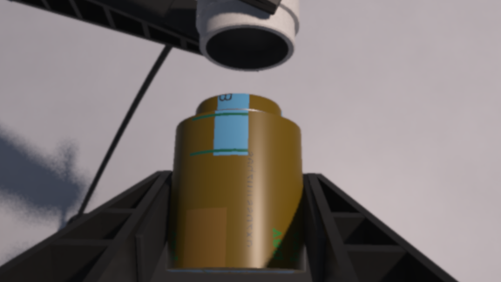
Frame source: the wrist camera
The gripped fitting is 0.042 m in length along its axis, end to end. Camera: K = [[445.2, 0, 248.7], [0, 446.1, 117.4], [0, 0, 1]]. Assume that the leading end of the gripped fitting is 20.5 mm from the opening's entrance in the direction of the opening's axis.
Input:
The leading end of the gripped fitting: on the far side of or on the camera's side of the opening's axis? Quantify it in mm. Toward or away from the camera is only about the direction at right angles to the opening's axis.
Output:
3 mm to the camera's side

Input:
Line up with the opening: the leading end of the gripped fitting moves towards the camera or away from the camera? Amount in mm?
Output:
3 mm away

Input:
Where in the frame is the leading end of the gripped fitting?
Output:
(239, 110)

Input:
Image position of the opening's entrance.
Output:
(247, 50)

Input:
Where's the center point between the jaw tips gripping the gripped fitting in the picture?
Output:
(239, 193)

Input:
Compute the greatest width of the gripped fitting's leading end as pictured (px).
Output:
82

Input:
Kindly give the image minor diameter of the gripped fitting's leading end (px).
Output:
31

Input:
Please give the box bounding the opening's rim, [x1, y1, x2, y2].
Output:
[205, 27, 288, 69]

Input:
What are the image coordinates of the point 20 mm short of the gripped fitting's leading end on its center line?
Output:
(237, 181)

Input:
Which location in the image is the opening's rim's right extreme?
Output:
(288, 51)

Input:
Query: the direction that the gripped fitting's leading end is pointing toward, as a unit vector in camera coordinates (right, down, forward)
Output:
[0.01, -0.93, 0.37]

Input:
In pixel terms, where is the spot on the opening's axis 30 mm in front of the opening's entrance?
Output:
(244, 146)

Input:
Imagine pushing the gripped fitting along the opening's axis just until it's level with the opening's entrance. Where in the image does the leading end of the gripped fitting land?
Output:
(241, 45)
